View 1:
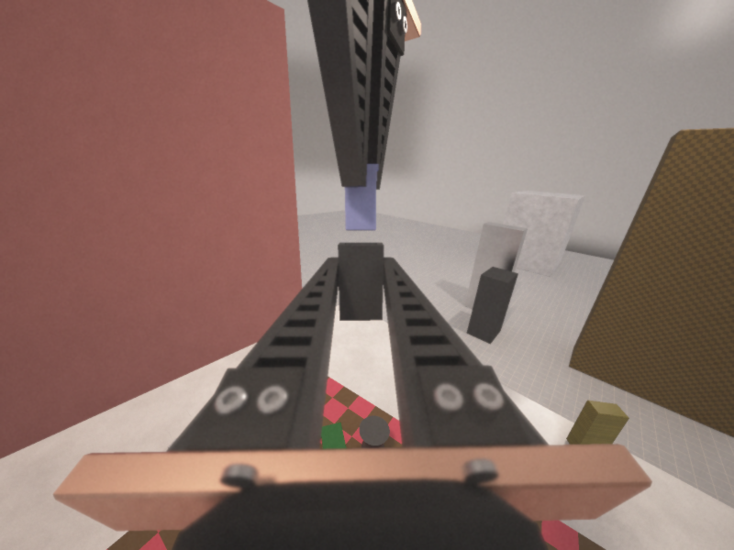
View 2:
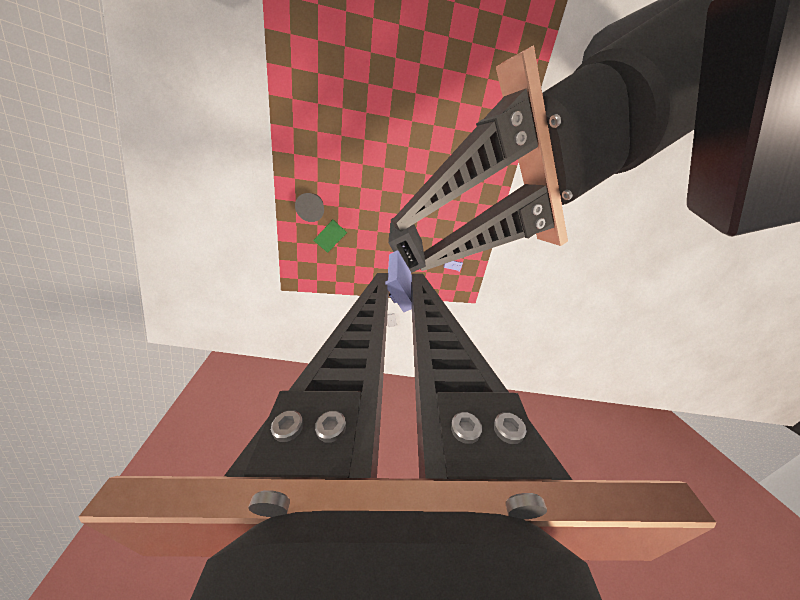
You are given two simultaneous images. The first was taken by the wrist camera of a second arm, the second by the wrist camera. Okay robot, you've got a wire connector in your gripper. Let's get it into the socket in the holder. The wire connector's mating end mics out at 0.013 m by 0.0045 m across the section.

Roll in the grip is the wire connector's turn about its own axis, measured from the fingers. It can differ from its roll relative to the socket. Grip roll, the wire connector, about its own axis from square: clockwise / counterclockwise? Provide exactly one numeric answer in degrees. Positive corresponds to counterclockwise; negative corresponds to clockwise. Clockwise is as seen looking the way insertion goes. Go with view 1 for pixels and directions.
+29
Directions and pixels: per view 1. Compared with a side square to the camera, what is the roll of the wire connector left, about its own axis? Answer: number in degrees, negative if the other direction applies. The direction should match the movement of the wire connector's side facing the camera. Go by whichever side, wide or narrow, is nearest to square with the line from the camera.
-1
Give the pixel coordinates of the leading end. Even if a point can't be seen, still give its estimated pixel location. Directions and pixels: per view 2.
(400, 263)
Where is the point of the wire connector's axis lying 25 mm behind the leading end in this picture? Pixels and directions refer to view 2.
(400, 294)
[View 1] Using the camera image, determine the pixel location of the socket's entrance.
(360, 243)
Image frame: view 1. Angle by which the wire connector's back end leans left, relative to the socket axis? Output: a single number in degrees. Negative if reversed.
0
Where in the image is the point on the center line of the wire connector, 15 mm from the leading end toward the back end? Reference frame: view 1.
(360, 193)
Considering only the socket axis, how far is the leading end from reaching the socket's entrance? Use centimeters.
0.54 cm
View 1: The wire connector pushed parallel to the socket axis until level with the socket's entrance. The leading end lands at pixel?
(360, 242)
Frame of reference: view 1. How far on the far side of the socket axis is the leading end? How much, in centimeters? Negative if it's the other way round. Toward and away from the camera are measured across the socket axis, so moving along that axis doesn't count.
+0.37
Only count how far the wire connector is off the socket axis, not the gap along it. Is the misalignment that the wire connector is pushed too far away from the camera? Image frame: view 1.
Yes
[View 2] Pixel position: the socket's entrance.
(407, 254)
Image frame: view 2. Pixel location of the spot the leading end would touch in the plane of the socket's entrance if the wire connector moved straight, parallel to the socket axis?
(400, 258)
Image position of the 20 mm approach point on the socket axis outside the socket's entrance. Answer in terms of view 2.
(408, 276)
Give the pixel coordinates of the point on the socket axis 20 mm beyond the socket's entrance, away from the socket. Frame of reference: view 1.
(360, 194)
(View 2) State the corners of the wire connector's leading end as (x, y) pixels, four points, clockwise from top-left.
(388, 254), (397, 249), (411, 272), (402, 276)
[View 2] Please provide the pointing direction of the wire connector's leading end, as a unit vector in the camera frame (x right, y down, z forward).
[0.00, -0.58, 0.82]
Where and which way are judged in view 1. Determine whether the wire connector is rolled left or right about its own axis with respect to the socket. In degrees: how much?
right, 1°
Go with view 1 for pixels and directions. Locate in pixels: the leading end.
(360, 230)
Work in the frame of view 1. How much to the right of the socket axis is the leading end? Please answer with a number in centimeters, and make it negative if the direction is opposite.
-0.01
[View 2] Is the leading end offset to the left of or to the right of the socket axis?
left
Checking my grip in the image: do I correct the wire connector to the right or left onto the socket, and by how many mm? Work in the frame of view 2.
Right, 3.3 mm
